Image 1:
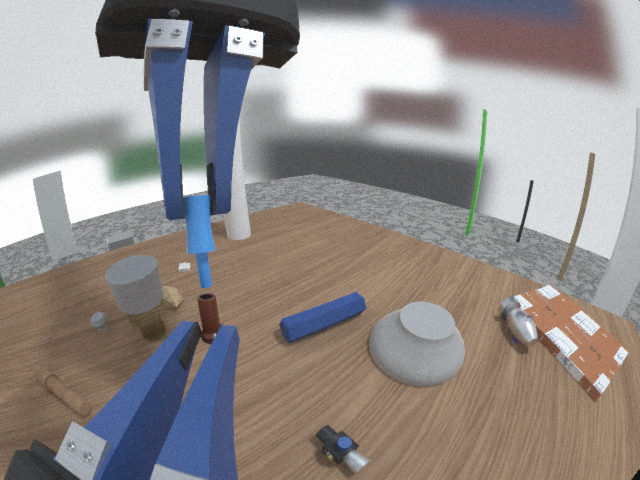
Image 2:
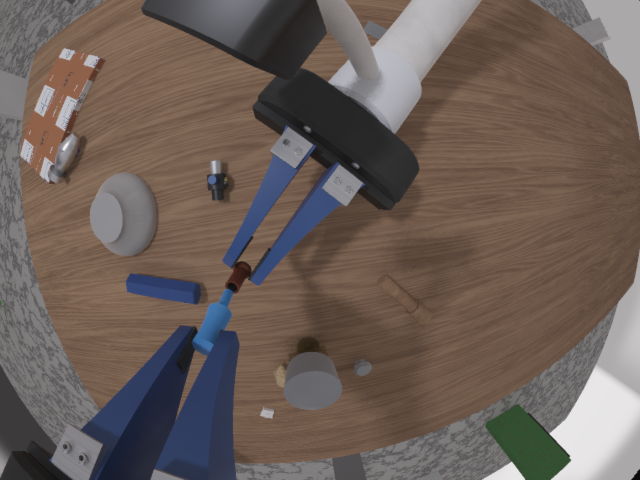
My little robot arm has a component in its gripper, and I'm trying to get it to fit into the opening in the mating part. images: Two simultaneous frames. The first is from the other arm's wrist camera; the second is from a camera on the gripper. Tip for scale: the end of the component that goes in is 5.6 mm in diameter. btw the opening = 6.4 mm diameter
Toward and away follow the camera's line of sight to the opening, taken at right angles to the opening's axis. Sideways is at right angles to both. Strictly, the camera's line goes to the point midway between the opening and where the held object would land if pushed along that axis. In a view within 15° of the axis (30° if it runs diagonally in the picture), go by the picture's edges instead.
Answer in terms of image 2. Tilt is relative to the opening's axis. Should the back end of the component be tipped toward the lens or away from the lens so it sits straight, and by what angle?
Toward the lens, 4.2°
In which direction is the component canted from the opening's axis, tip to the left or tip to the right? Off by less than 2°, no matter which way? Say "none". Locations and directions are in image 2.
Left
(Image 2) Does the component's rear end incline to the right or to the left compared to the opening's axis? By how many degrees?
Right, 4.4°
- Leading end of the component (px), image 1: (206, 286)
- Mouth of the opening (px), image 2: (232, 287)
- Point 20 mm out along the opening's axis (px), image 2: (220, 307)
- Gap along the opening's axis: 4.7 mm
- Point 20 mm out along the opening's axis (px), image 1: (201, 254)
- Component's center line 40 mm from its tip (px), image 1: (196, 198)
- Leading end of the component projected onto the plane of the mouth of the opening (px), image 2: (231, 288)
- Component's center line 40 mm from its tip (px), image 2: (205, 346)
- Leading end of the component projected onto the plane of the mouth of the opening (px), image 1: (207, 295)
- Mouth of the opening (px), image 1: (206, 296)
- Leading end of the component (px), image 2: (228, 292)
